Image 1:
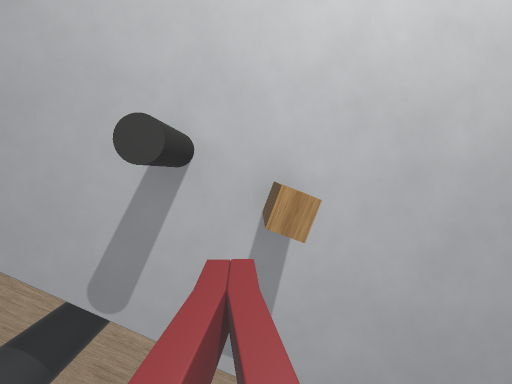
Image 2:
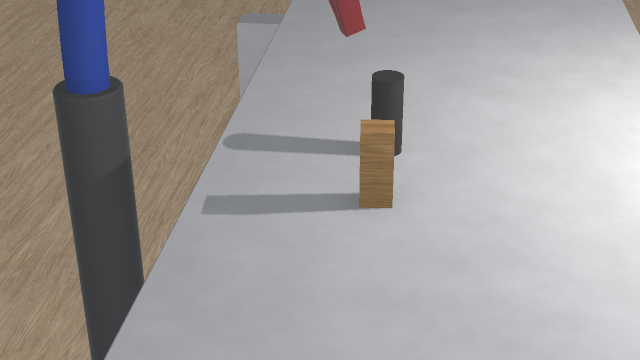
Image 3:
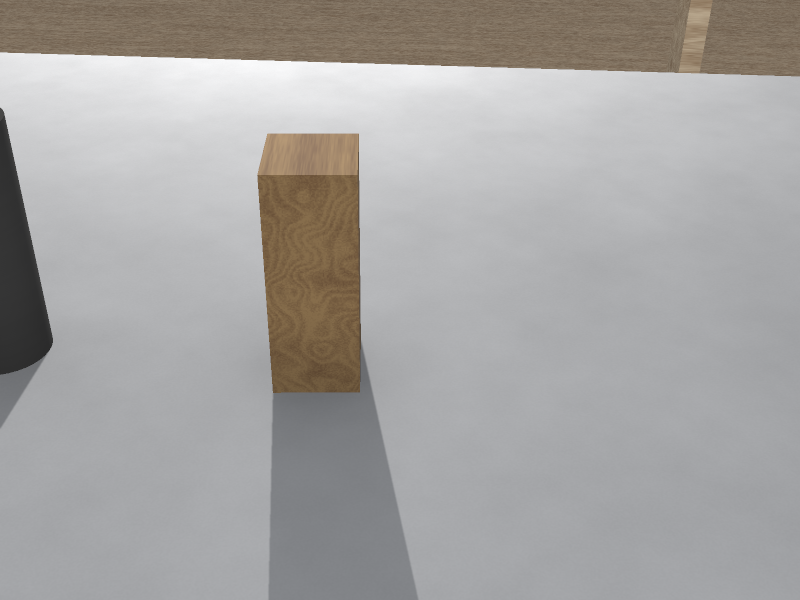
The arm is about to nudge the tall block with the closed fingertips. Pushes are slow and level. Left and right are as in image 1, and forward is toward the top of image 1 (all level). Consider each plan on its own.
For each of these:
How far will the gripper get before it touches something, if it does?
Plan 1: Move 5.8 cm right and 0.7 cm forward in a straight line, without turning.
All the way
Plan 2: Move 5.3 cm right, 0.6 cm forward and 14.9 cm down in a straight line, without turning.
About 9.4 cm
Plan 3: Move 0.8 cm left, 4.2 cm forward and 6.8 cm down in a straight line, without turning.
All the way
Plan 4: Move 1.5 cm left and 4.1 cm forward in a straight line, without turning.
All the way
